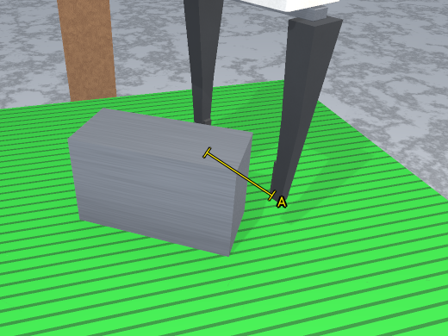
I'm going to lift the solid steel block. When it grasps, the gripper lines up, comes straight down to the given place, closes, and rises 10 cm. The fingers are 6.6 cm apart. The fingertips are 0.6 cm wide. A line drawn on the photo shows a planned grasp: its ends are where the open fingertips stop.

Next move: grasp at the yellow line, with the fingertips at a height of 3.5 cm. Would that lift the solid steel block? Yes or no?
No
